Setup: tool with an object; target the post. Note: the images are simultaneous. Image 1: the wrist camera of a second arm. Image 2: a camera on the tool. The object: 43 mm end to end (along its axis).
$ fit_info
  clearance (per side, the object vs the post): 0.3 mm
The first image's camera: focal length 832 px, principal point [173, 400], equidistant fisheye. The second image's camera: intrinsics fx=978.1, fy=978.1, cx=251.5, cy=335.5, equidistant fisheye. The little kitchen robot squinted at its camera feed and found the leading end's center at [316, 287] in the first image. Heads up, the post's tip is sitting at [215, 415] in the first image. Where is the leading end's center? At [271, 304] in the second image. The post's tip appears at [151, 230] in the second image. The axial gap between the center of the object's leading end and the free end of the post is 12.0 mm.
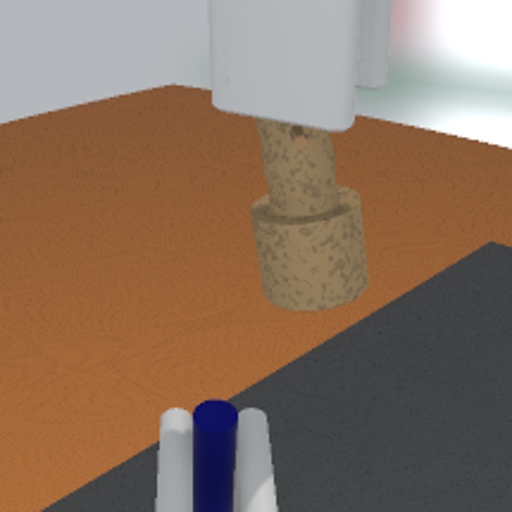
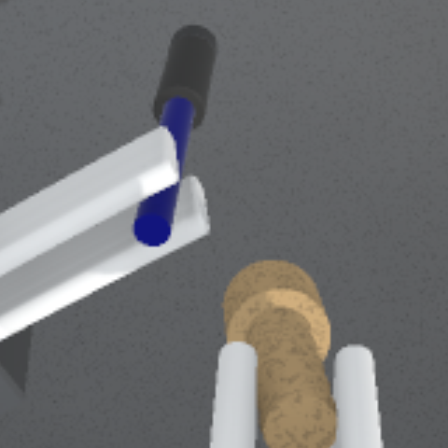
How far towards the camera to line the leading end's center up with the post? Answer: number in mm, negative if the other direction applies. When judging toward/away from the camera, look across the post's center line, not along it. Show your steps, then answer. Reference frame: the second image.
The second image: leading end at [271, 304], post at [151, 230]
The first image: leading end at [316, 287], post at [215, 415]
Let g be the gap along the axis, d the offset away from the second image's camera, and s the offset to the right in the second image
s ≈ 22.1 mm
In the second image it looks 7.9 mm out along the axis: 0.55 g + 0.83 d - 0.1 s = 7.9
In the first image it looks 20.3 mm out along the axis: 0.69 g - 0.38 d + 0.62 s = 20.3
Solving: g = 11.9 mm, d = 4.3 mm
Answer: 4.3
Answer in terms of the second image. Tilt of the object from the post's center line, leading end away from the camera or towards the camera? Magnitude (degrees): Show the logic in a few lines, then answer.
Leading end at [271, 304]
30 mm back along its center line: [290, 383]
If it were straight, that would be at [267, 427]
The difference has a component of 40.9 px towards the camera
At about 5.15 px/mm, that's 40.9 / 5.15 = 7.9 mm
Its back end leans asin(7.9 / 30) = 15° that way, so its leading end points away from the camera
Answer: 15° away
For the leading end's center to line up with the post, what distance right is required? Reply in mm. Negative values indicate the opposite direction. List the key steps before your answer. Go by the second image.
Leading end at [271, 304], post at [151, 230]
Gap along the axis ≈ 12.0 mm
Pushed straight on, it lands at [272, 265]
Its miss has a component of 124.1 px right
Scale that way ≈ 5.62 px/mm
Offset = 124.1 / 5.62 = 22.1 mm
Answer: -22.1
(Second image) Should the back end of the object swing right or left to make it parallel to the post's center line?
left
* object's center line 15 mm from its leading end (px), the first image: [304, 197]
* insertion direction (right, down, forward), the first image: [0.02, 0.70, 0.71]
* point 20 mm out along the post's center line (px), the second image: [137, 297]
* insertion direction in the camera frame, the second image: [0.03, -0.62, 0.78]
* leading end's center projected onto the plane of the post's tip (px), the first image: [309, 344]
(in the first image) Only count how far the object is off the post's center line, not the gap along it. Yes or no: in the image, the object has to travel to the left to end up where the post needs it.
Yes
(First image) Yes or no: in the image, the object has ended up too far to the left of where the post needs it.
No
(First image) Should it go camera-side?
Yes.
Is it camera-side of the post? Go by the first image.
No.
